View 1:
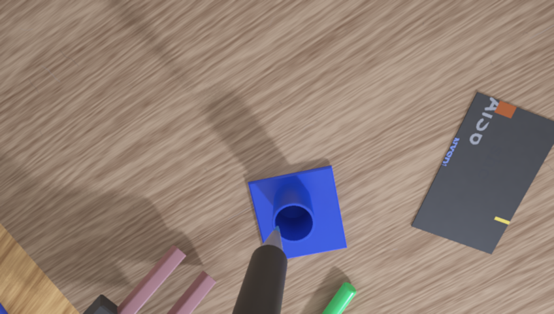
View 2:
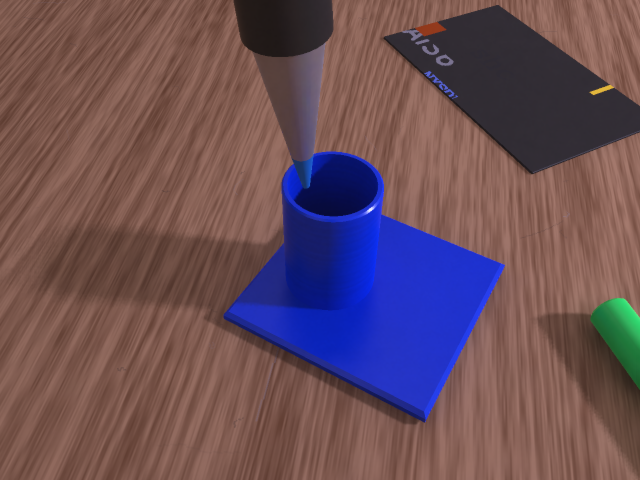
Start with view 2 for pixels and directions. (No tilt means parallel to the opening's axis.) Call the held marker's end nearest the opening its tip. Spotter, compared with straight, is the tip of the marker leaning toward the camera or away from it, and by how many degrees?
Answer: Away from the camera, 2°
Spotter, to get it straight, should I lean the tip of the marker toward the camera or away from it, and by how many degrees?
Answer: Toward the camera, 2°
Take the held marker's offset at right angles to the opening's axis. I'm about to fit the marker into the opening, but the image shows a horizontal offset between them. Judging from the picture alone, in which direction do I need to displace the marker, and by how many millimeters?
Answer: Right, 6 mm.
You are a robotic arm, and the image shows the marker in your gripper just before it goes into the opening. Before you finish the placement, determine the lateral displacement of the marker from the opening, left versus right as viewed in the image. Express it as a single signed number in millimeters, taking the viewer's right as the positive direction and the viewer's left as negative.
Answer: -6 mm
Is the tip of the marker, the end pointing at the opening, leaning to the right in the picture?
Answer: Yes
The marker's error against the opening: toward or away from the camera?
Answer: Toward
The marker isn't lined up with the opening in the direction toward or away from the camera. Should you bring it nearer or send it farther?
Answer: Farther
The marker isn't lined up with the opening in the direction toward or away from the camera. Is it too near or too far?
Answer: Too near
